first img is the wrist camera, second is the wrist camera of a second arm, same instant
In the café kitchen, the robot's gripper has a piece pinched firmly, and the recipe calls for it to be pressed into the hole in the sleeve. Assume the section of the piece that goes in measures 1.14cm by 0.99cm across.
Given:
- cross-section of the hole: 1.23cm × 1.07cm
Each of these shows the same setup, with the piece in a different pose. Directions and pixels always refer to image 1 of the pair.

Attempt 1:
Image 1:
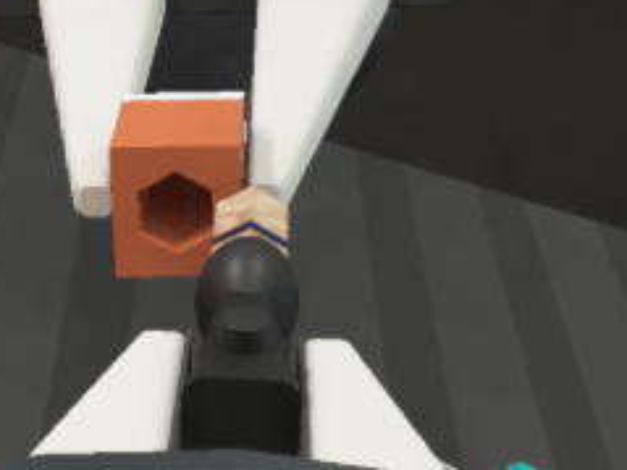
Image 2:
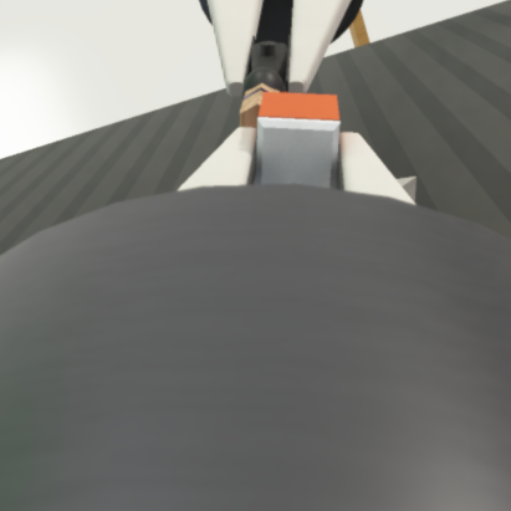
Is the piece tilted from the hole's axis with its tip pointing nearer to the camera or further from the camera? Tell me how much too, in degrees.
0 deg
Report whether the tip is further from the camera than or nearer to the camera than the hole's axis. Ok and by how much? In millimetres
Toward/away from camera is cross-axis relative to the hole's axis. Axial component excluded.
Nearer, 1.5 mm
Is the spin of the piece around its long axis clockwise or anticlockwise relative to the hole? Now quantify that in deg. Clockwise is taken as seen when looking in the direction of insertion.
Clockwise, 3 deg
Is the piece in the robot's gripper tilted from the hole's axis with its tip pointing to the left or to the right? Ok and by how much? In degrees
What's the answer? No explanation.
0 deg
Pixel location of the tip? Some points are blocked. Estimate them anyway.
(250, 221)

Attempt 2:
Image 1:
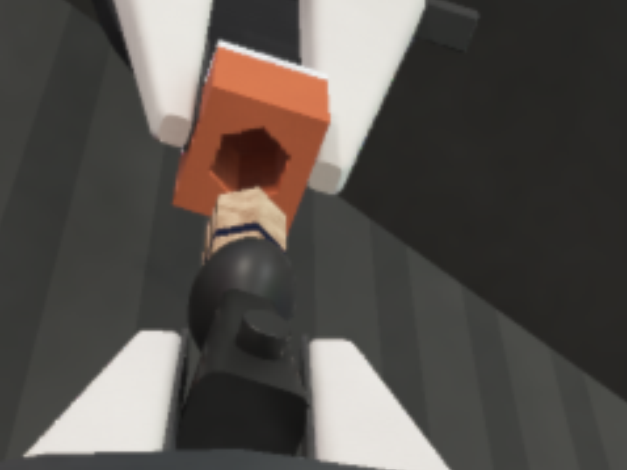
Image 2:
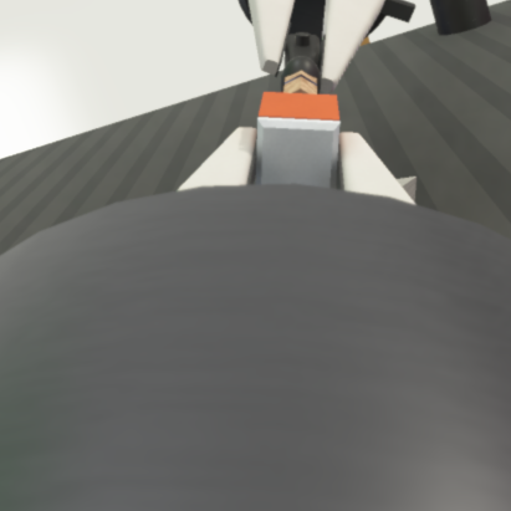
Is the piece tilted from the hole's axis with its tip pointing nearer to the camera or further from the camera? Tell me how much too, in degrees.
0 deg
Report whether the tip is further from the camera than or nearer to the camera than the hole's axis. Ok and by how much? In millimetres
0.0 mm
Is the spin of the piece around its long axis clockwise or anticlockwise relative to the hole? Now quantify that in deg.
0 deg
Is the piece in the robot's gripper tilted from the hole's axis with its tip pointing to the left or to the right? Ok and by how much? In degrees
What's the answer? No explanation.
0 deg
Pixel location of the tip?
(245, 221)

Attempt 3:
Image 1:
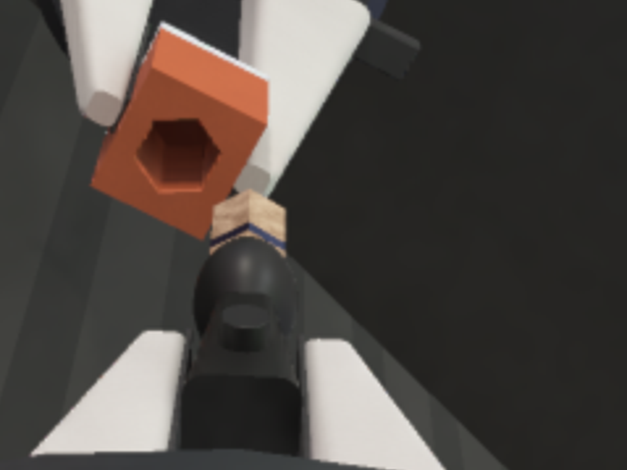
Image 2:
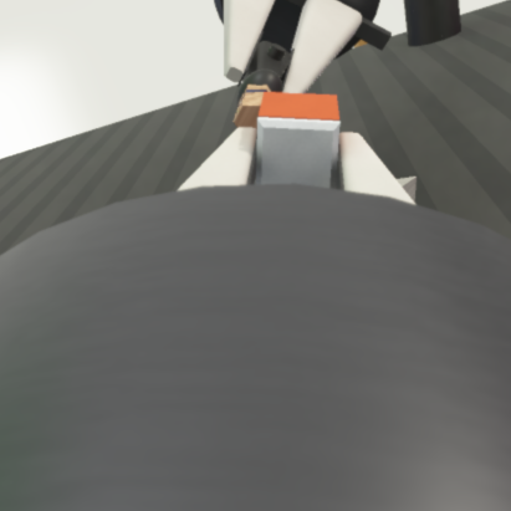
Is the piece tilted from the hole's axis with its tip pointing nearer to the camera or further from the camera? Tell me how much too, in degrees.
0 deg
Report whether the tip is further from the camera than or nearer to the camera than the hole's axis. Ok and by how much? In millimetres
Further, 5.9 mm
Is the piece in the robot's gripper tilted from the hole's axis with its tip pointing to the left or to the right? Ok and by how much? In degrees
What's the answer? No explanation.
0 deg
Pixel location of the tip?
(248, 224)
